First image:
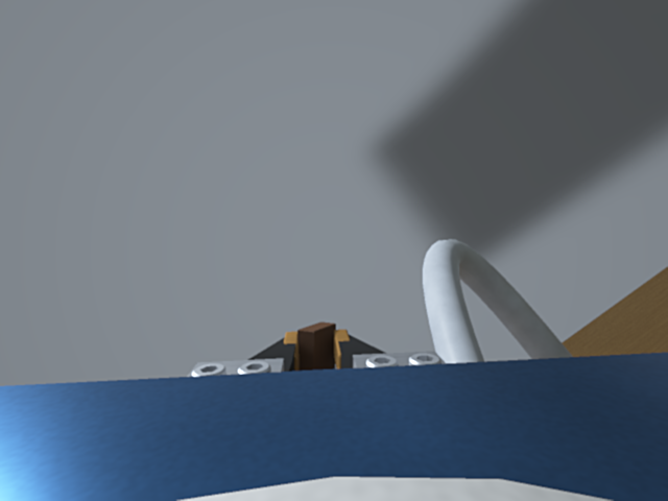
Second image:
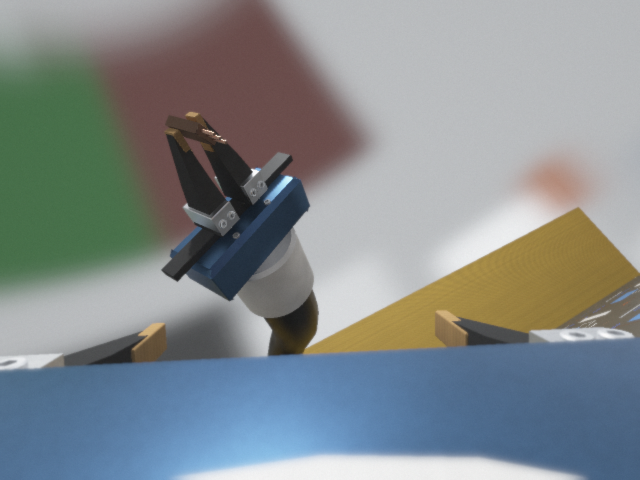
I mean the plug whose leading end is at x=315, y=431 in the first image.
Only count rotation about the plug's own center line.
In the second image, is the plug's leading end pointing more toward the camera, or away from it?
Toward
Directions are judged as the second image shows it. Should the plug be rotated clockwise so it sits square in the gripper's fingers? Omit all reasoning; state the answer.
Yes
